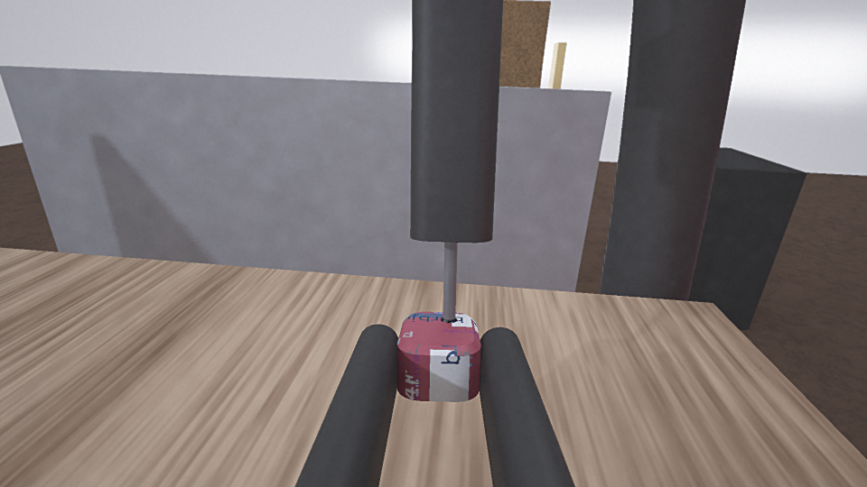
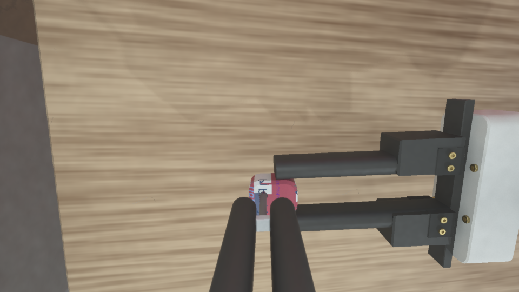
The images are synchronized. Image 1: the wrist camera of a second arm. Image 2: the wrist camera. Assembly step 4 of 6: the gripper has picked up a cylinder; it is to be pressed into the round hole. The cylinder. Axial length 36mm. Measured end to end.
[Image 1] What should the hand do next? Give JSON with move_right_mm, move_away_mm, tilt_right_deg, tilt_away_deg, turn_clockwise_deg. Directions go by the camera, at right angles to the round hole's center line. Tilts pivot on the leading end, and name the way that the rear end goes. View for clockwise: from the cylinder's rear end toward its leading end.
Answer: {"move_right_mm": 0.0, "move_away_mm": 0.0, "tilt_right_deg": 0, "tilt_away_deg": 0, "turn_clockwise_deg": 0}
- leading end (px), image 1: (449, 319)
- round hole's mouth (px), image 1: (449, 319)
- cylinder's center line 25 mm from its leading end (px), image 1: (451, 243)
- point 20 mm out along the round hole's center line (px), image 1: (450, 259)
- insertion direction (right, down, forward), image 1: [-0.02, 0.98, 0.19]
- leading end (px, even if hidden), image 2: (263, 195)
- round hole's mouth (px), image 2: (263, 195)
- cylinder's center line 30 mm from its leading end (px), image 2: (263, 219)
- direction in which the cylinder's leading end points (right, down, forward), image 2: [0.02, -0.22, 0.97]
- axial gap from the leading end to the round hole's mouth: 0.2 mm
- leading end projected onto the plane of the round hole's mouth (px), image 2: (263, 195)
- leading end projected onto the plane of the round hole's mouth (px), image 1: (449, 319)
